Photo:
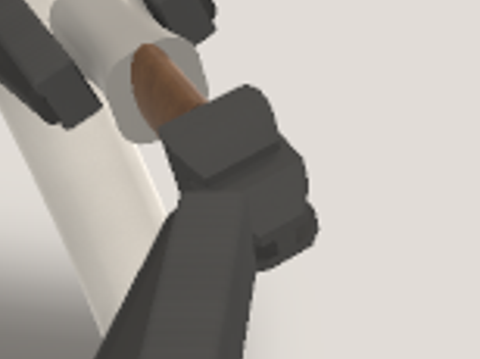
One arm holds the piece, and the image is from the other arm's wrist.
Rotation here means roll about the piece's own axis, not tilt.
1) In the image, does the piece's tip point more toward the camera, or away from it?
Toward

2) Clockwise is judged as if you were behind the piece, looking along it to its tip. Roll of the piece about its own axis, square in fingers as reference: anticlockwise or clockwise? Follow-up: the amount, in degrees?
9.8° anticlockwise
